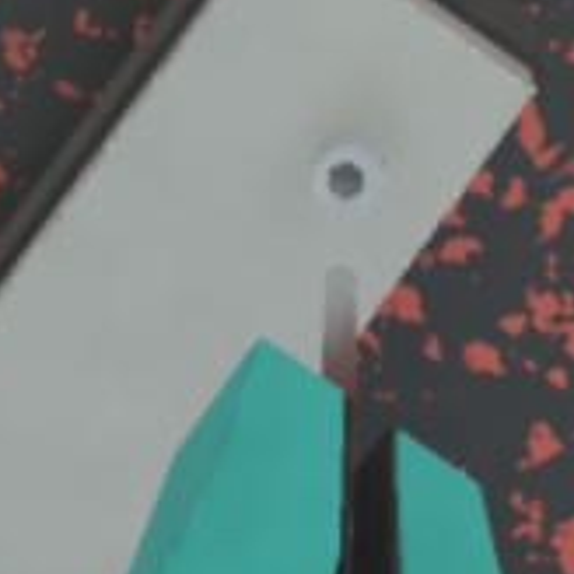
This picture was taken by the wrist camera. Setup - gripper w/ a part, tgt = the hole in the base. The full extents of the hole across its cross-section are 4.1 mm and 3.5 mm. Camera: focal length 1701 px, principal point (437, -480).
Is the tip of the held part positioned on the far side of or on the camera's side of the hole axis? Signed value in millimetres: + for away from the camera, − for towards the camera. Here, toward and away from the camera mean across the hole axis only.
0

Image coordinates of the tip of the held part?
(341, 280)

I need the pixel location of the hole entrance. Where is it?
(346, 180)

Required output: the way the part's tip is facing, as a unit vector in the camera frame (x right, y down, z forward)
[-0.04, -0.03, 1.00]

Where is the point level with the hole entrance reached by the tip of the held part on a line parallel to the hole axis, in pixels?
(344, 179)

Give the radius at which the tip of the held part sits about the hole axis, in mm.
0
